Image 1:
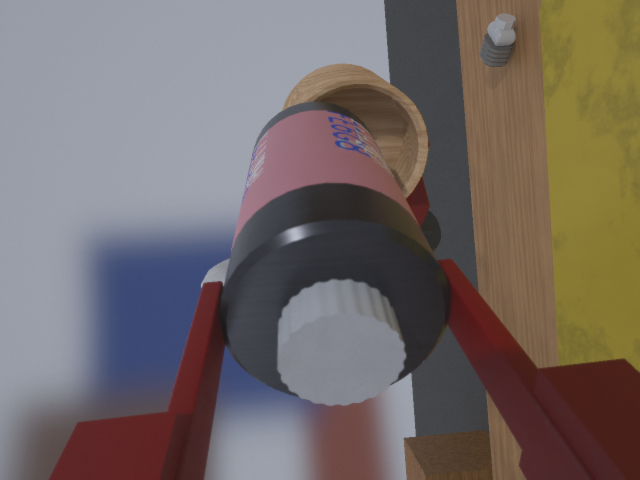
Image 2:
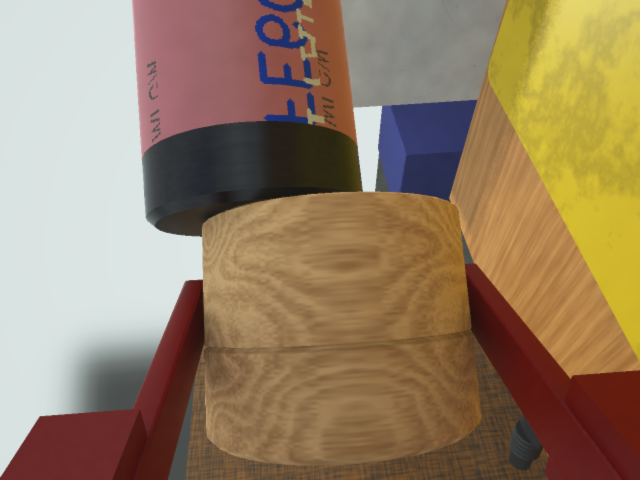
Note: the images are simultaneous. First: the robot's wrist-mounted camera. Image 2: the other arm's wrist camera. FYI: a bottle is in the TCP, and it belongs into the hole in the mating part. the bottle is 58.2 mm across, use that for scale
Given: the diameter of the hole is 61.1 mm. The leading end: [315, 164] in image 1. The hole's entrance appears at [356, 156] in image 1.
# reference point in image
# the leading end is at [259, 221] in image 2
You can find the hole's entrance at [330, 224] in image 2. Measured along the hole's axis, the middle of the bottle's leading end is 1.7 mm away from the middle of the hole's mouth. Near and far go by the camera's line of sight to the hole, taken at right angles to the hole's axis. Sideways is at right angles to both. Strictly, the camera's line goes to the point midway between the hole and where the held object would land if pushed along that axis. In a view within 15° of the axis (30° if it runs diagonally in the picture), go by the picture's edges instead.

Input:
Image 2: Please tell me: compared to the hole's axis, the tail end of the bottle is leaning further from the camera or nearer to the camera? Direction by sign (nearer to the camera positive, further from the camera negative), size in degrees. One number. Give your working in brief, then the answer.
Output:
Leading end at [259, 221]
50 mm back along its center line: [244, 50]
If it were straight, that would be at [252, 53]
The difference has a component of 3.7 px nearer to the camera
At about 2.04 px/mm, that's 3.7 / 2.04 = 1.8 mm
Its tail end leans asin(1.8 / 50) = 2° that way, so its leading end points further from the camera
=> 2

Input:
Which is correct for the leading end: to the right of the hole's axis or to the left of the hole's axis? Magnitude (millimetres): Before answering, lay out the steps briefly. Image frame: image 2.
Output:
Leading end at [259, 221], hole at [330, 224]
Gap along the axis ≈ 1.7 mm
Pushed straight in, it lands at [260, 227]
Its miss has a component of 70.2 px to the left
Scale that way ≈ 3.6 px/mm
Offset = 70.2 / 3.6 = 19.5 mm
=> left, 19.5 mm

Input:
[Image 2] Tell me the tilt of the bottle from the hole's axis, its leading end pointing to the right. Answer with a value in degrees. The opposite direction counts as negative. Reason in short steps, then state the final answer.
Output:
Leading end at [259, 221]
50 mm back along its center line: [244, 50]
If it were straight, that would be at [252, 53]
The difference has a component of 7.8 px to the left
At about 3.47 px/mm, that's 7.8 / 3.47 = 2.2 mm
Its tail end leans asin(2.2 / 50) = 3° that way, so its leading end points to the right
=> 3

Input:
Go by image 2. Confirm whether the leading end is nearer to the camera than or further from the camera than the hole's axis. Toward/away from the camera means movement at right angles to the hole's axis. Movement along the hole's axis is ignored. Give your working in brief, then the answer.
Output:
Image 2: leading end at [259, 221], hole at [330, 224]
Image 1: leading end at [315, 164], hole at [356, 156]
Let g be the gap along the axis, d the offset away from image 2's camera, and s the offset to the right in image 2
s ≈ -19.5 mm
In image 2 it looks 2.3 mm out along the axis: 0.98 g - 0.19 d - 0.02 s = 2.3
In image 1 it looks -6.4 mm out along the axis: 0.35 g - 0.84 d + 0.42 s = -6.4
Solving: g = 1.7 mm, d = -1.4 mm
=> nearer
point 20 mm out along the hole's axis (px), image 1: [364, 170]
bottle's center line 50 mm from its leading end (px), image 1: [322, 213]
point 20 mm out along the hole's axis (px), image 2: [325, 156]
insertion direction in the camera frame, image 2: [0.06, 0.99, -0.15]
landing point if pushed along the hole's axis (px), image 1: [315, 163]

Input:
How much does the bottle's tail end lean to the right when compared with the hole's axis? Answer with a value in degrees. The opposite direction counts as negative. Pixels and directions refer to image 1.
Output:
-3

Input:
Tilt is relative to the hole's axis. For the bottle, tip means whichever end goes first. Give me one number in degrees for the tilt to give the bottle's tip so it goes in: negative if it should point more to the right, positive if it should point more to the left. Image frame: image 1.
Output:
+3°
